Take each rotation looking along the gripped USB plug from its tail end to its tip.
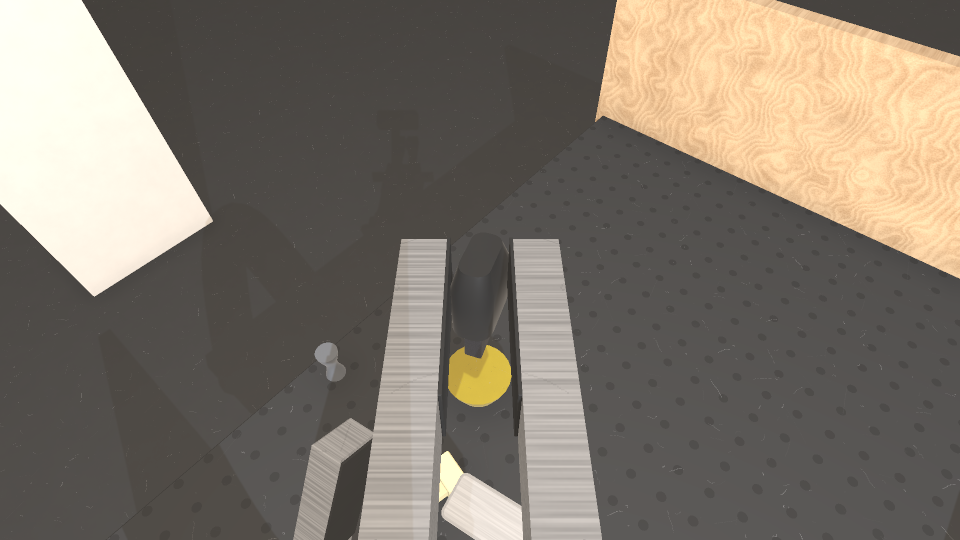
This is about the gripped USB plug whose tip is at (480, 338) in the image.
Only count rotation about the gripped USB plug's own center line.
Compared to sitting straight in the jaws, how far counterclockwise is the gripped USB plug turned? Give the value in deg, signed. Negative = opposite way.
-19.5
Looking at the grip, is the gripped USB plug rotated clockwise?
Yes
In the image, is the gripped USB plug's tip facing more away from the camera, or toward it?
Away
